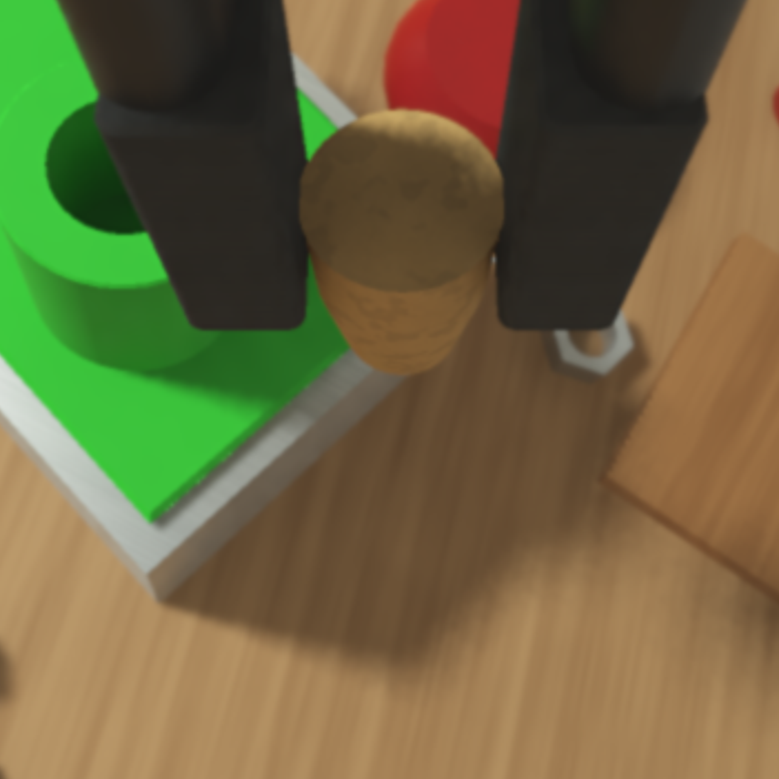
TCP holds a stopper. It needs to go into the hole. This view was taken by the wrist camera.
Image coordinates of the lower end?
[401, 319]

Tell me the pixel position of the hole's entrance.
[125, 164]

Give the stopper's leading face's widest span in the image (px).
116 px

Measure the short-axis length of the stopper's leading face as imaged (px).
107 px

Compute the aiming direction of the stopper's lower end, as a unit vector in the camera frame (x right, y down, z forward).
[0.00, 0.41, 0.91]

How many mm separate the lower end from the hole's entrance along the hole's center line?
5.5 mm

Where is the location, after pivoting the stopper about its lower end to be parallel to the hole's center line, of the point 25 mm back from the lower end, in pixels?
[452, 232]

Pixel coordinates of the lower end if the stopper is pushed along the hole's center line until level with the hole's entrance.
[393, 334]

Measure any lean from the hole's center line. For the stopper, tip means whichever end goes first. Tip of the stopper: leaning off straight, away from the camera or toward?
Toward

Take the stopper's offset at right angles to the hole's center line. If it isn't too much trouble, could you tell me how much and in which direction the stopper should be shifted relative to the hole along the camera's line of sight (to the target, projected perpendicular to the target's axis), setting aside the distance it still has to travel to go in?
15.8 mm away from the camera

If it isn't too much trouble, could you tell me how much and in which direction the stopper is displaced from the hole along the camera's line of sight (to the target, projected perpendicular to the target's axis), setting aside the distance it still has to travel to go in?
15.8 mm toward the camera

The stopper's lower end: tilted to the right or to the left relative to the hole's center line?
right
